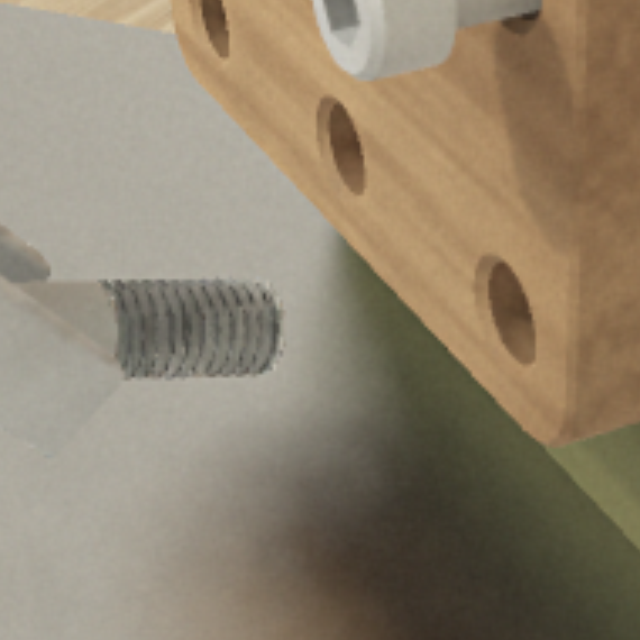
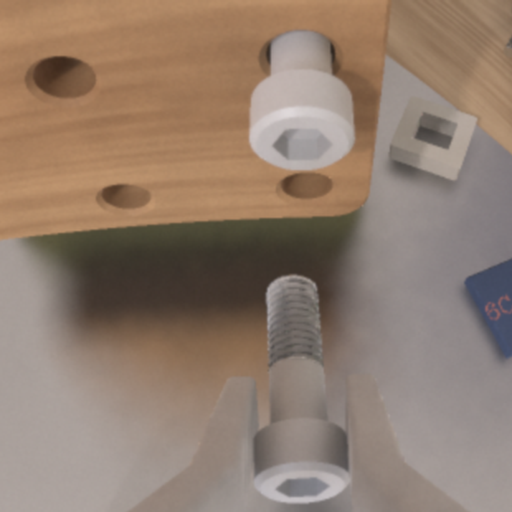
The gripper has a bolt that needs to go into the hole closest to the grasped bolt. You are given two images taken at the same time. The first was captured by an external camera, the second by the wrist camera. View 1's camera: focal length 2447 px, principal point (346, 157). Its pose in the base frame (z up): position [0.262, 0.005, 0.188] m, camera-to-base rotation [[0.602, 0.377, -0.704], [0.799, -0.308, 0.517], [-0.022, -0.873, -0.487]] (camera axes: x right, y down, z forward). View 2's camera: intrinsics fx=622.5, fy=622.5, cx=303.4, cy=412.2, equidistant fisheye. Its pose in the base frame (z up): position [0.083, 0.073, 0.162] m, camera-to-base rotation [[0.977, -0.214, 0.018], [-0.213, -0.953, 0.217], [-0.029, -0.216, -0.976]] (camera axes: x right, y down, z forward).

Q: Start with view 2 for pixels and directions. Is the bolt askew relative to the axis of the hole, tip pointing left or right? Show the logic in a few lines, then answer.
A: Tip at (292, 290)
30 mm back along its center line: (299, 428)
If it were straight, that would be at (293, 444)
The difference has a component of 6.7 px right
At about 5.76 px/mm, that's 6.7 / 5.76 = 1.2 mm
Its back end leans asin(1.2 / 30) = 2° that way, so its tip points left
Answer: left
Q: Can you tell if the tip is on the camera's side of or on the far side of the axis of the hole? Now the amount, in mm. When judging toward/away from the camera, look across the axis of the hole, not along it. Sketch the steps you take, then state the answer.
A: View 2: tip at (292, 290), hole at (307, 189)
View 1: tip at (263, 326), hole at (504, 316)
Let g be the gap along the axis, d the offset away from view 2's camera, and s the offset to the right in view 2
s ≈ -3.3 mm
In view 2 it looks 19.5 mm out along the axis: 0.84 g + 0.54 d + 0.01 s = 19.5
In view 1 it looks -5.6 mm across the axis (down is positive): 0.79 d + 0.62 s = -5.6
Solving: g = 26.1 mm, d = -4.5 mm
Answer: 4.5 mm to the camera's side
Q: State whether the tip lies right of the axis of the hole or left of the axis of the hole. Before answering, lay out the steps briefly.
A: Tip at (292, 290), hole at (307, 189)
Gap along the axis ≈ 26.2 mm
Pushed straight in, it lands at (291, 178)
Its miss has a component of 15.6 px left
Scale that way ≈ 4.7 px/mm
Offset = 15.6 / 4.7 = 3.3 mm
Answer: left
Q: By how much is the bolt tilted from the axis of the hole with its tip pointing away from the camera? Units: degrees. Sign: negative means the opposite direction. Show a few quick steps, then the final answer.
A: If it were straight, the bolt would be seen about 66° from end-on
It's seen about 49° from end-on
Its back end leans 66 - 49 = 17° towards the camera, so its tip points away from the camera
Answer: 17
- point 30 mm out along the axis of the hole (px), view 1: (243, 390)
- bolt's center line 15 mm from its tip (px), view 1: (131, 330)
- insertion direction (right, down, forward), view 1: [0.90, -0.23, 0.37]
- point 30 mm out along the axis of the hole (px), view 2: (309, 317)
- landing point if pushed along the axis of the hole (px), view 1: (490, 264)
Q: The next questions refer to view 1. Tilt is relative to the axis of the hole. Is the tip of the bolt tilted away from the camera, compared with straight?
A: Yes
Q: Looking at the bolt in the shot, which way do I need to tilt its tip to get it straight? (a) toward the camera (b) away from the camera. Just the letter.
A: a
